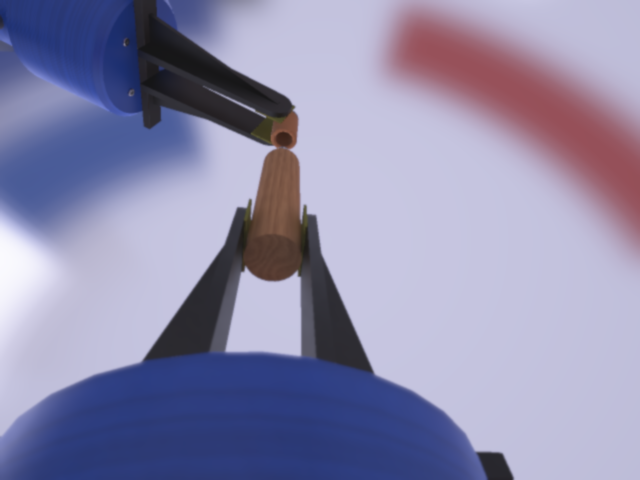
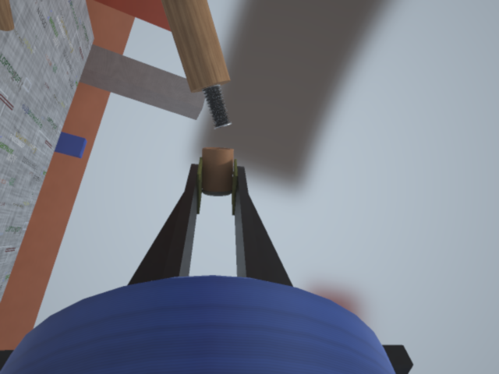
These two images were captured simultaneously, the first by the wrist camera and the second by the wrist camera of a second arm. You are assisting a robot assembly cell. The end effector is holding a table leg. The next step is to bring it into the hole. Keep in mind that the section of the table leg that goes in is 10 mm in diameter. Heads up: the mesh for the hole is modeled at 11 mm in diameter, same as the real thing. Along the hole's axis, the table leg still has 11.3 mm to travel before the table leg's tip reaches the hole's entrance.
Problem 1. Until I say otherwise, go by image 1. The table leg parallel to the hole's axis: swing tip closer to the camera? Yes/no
yes
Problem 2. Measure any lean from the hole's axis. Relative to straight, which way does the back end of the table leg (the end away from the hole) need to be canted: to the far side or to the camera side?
Far side
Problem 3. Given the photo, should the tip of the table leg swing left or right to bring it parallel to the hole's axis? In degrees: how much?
0°
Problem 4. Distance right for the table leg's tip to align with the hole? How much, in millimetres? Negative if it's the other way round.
0
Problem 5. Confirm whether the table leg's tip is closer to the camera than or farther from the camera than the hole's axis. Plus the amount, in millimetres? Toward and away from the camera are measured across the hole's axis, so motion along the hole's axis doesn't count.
2 mm farther
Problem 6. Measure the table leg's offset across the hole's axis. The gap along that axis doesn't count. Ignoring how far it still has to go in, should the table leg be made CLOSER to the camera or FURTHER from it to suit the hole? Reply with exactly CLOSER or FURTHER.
CLOSER
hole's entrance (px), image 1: [283, 140]
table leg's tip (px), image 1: [282, 154]
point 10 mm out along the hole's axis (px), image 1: [282, 149]
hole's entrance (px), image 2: [218, 148]
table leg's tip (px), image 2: [223, 126]
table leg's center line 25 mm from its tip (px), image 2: [207, 77]
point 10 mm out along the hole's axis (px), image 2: [218, 128]
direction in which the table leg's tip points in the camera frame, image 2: [0.28, 0.93, 0.24]
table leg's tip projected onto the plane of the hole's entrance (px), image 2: [222, 148]
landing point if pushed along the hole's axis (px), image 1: [283, 143]
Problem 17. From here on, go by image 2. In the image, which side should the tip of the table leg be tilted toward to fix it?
Left
